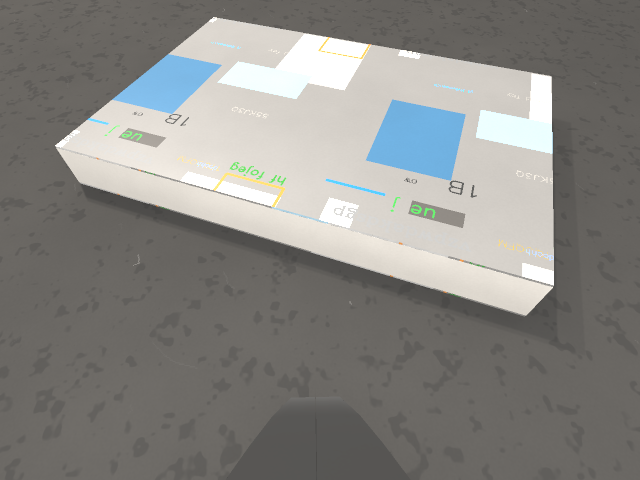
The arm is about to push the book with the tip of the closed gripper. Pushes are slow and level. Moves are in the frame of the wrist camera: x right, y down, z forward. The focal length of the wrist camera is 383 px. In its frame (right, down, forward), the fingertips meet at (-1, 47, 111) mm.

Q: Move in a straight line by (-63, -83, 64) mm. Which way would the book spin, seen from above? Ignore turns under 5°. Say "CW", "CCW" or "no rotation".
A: CW
